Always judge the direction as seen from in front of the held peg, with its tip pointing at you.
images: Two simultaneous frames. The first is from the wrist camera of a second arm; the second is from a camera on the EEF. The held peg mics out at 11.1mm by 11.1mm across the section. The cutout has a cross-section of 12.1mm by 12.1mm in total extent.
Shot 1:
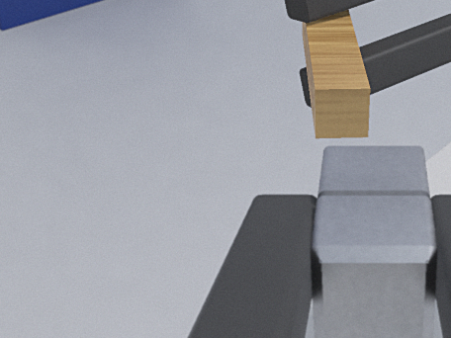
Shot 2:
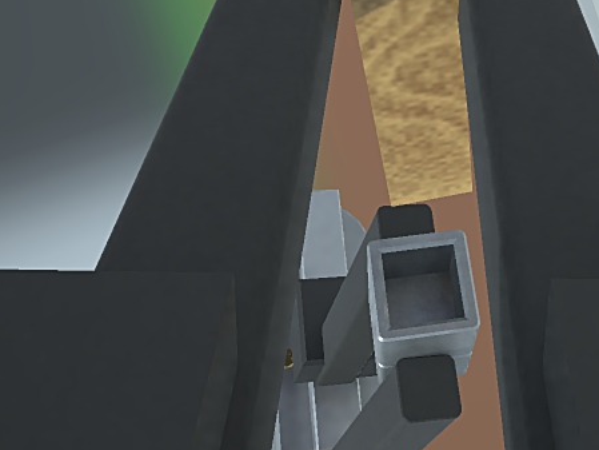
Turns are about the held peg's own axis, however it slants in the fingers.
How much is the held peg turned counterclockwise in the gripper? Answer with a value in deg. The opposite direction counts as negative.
-10

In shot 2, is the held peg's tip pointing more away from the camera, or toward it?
away

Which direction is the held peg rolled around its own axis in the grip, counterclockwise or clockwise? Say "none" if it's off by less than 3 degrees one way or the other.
clockwise
